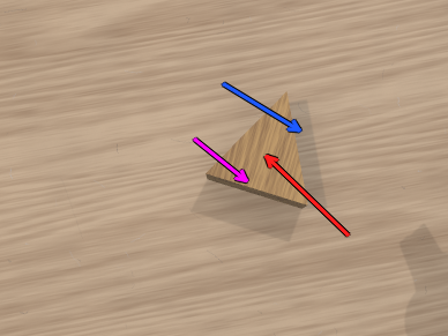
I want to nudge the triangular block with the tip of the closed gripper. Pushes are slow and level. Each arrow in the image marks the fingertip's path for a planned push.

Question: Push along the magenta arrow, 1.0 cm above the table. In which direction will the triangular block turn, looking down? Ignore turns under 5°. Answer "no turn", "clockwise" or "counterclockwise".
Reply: counterclockwise
